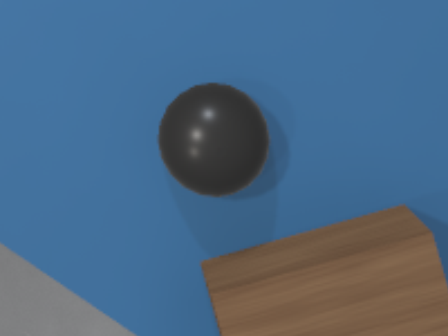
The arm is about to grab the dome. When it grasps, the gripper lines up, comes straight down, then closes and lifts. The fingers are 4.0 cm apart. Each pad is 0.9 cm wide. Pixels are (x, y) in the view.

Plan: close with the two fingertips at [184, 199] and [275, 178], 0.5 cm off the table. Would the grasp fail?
Yes.
